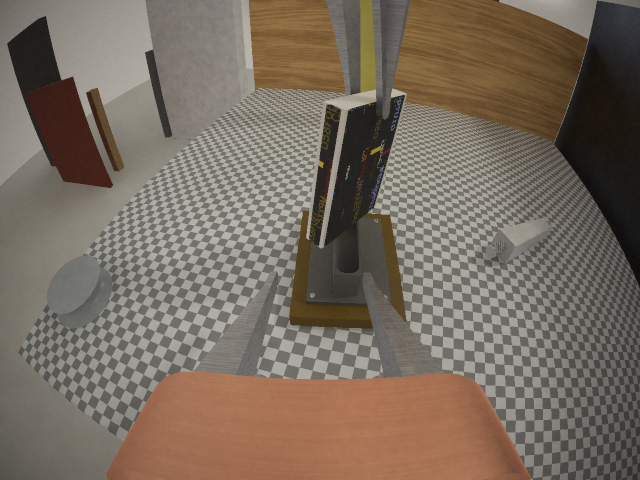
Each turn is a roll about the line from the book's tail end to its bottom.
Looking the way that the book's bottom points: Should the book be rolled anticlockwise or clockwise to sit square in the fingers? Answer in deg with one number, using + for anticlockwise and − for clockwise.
1
